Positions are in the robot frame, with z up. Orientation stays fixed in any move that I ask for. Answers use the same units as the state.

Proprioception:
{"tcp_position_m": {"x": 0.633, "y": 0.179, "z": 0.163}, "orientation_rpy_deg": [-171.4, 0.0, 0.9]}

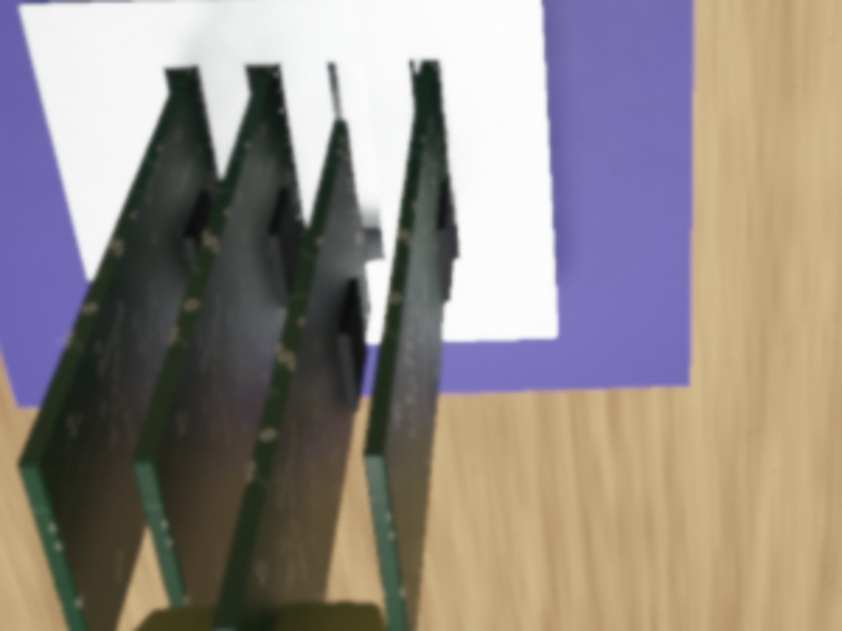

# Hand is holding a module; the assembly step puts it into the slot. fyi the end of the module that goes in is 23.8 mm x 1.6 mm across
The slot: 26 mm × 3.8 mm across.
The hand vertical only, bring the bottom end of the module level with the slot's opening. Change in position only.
{"x": 0.000, "y": 0.000, "z": -0.007}

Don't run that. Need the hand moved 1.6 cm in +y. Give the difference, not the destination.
{"x": 0.000, "y": 0.016, "z": 0.000}
